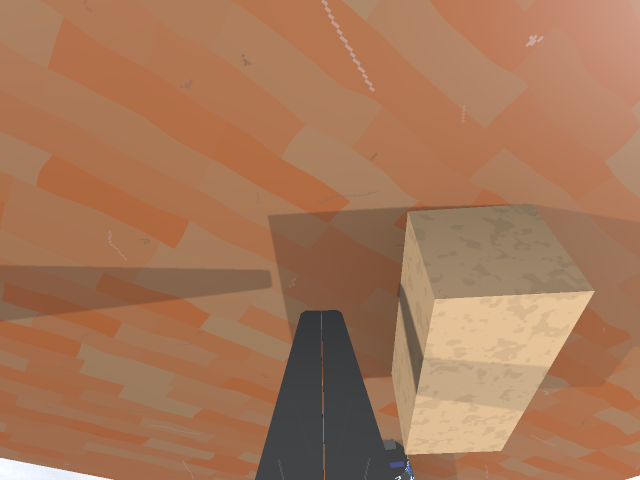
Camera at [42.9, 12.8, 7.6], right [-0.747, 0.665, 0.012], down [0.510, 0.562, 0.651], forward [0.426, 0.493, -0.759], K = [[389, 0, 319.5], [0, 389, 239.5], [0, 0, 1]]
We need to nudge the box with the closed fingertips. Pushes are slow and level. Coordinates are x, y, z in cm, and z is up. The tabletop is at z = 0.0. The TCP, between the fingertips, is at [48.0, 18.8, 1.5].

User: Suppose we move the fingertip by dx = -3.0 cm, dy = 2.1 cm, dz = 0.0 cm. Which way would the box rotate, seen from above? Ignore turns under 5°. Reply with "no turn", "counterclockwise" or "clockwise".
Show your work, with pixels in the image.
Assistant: The push goes from [321, 317] to [468, 304].
In the image, it goes mostly right.
The center of mass is at [460, 345].
The push's line passes above the center of mass.
Pushing right, above the center of mass, turns it clockwise.
Answer: clockwise
